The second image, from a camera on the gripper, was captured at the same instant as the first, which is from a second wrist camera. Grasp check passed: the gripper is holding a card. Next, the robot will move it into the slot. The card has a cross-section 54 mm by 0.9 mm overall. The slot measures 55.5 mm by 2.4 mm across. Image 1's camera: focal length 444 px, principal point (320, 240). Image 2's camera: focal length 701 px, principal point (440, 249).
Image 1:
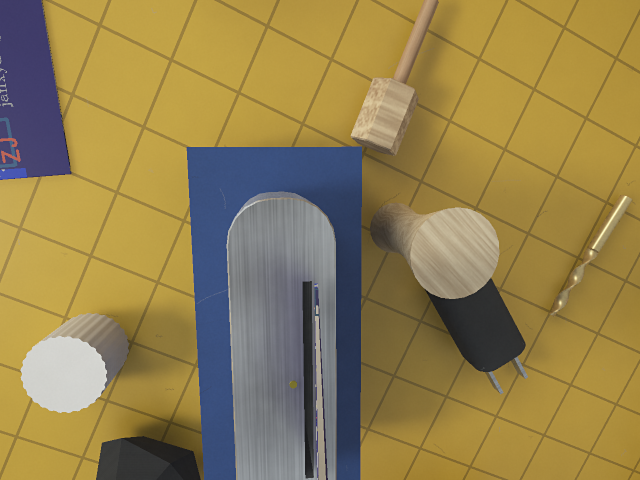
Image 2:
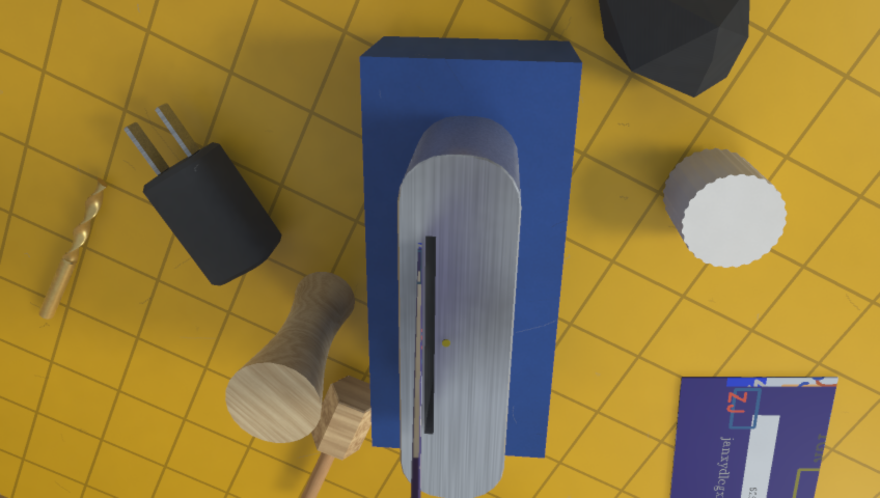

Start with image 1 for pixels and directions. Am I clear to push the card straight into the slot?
Not yet. Tilt the card's rear end 6 degrees right, pivoting on its tip. Shift the card 2.4 mm left. Then push it straight in.
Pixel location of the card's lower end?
(317, 382)
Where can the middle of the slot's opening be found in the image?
(308, 383)
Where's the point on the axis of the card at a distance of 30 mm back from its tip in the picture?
(319, 459)
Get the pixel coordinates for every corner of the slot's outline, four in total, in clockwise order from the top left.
(302, 281), (311, 281), (314, 477), (305, 478)
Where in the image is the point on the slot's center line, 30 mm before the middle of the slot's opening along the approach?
(322, 453)
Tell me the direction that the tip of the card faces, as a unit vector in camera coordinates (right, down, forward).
[-0.02, -0.19, 0.98]
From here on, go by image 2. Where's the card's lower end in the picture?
(419, 346)
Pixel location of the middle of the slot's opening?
(429, 341)
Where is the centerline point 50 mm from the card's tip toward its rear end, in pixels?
(417, 490)
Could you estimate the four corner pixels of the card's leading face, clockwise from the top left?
(417, 248), (421, 248), (421, 435), (417, 435)
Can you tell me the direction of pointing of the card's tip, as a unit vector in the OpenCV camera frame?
[-0.02, -0.37, 0.93]
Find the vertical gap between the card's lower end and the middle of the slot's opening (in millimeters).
1.3 mm
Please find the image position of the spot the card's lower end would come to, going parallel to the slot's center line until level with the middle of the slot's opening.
(420, 344)
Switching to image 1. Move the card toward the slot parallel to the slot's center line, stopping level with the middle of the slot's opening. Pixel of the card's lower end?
(316, 379)
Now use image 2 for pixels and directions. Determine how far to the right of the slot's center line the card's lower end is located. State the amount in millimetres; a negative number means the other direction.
-2.1
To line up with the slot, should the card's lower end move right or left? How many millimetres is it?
Right, 2.1 mm
